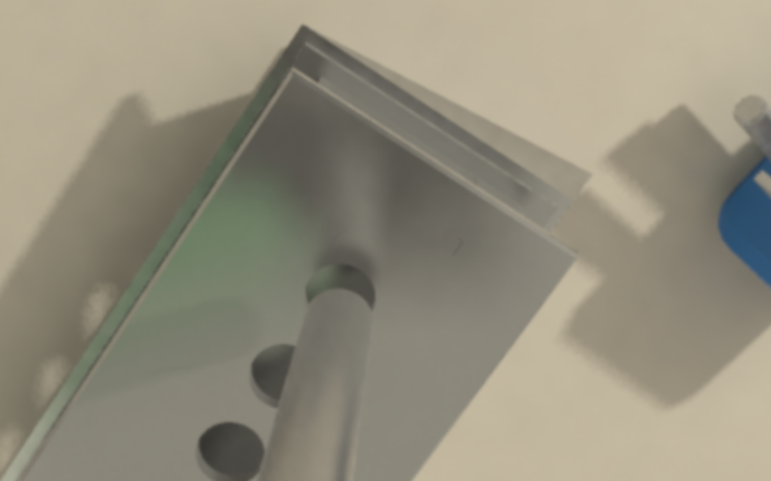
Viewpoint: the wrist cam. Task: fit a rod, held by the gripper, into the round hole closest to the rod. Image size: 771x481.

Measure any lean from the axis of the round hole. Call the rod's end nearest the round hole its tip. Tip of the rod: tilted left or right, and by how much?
Right by 2°
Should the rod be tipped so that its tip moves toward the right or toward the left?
Its tip should move toward the left.
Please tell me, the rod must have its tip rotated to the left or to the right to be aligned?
To the left.
